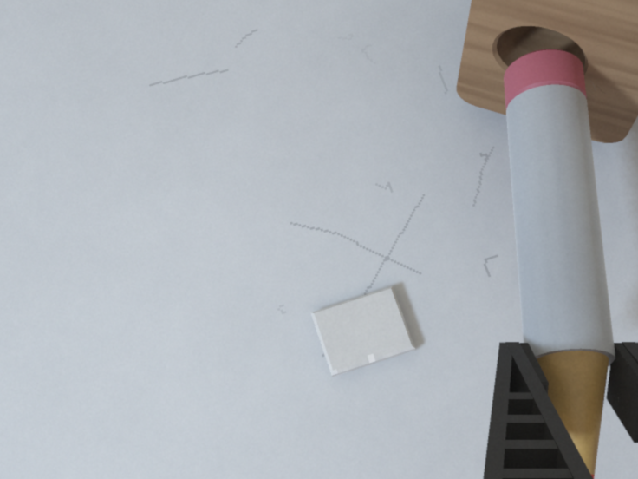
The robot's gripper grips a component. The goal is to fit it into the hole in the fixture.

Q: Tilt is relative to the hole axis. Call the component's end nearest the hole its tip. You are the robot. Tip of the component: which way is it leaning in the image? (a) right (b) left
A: b

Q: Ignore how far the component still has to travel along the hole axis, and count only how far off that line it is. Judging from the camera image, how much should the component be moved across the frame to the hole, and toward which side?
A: 1.5 mm toward the left

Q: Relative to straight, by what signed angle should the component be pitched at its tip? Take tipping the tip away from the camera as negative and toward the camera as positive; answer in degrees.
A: +4°

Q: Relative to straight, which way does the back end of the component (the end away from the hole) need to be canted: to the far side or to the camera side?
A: Far side
